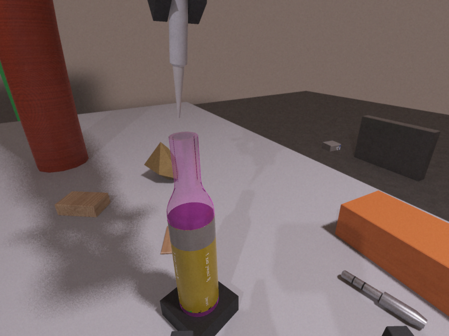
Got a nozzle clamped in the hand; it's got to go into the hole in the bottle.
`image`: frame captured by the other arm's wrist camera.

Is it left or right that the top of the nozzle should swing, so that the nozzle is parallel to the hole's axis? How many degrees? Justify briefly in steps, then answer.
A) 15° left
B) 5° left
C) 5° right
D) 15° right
Bottom at (178, 117)
30 mm back along its center line: (178, 53)
If it were straight, that would be at (172, 51)
The difference has a component of 6.2 px right
At about 2.29 px/mm, that's 6.2 / 2.29 = 2.7 mm
Its top leans asin(2.7 / 30) = 5° that way, so its bottom points left
Final answer: B
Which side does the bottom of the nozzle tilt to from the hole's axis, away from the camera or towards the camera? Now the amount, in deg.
9° away
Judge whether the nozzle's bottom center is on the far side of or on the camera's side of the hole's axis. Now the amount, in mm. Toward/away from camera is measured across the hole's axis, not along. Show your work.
Bottom at (178, 117), hole at (183, 135)
Gap along the axis ≈ 8.5 mm
Pushed straight in, it lands at (180, 134)
Its miss has a component of 2.1 px away from the camera
Scale that way ≈ 0.59 px/mm
Offset = 2.1 / 0.59 = 3.6 mm
Final answer: 3.6 mm to the far side
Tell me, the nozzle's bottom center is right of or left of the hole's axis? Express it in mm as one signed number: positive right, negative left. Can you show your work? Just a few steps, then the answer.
Bottom at (178, 117), hole at (183, 135)
Gap along the axis ≈ 8.5 mm
Pushed straight in, it lands at (180, 134)
Its miss has a component of 2.7 px left
Scale that way ≈ 2.0 px/mm
Offset = 2.7 / 2.0 = 1.4 mm
Final answer: -1.4
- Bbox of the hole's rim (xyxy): [172, 132, 194, 139]
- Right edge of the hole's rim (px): (194, 135)
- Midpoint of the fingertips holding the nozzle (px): (179, 11)
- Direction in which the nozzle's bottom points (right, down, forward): [-0.09, 0.83, 0.55]
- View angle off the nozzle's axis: 67°
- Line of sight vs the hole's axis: 72°
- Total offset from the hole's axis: 3.9 mm
